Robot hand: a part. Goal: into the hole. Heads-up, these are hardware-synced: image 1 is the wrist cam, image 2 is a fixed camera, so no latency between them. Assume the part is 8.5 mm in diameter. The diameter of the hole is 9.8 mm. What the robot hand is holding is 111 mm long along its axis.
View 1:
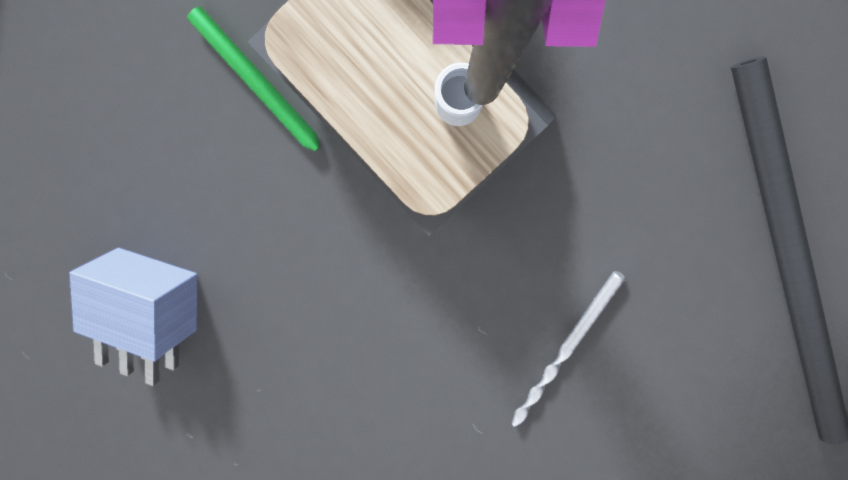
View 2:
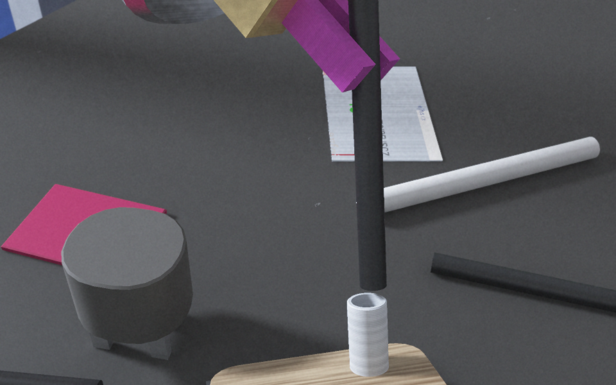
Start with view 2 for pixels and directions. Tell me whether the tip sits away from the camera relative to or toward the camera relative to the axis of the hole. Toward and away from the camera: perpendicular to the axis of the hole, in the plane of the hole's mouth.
away
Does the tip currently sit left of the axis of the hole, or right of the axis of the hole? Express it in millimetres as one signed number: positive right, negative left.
2
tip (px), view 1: (482, 86)
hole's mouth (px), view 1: (461, 89)
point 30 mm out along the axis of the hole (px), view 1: (466, 64)
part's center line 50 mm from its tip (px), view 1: (502, 36)
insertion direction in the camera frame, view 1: [0.02, -0.05, 1.00]
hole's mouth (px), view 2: (366, 300)
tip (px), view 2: (373, 285)
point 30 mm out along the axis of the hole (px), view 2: (363, 208)
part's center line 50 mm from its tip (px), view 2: (367, 128)
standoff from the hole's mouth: 3 mm
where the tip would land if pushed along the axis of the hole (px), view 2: (373, 294)
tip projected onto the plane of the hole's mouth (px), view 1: (481, 88)
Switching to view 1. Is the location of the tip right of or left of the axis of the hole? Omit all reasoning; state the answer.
right
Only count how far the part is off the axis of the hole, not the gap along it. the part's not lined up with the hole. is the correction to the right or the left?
to the left
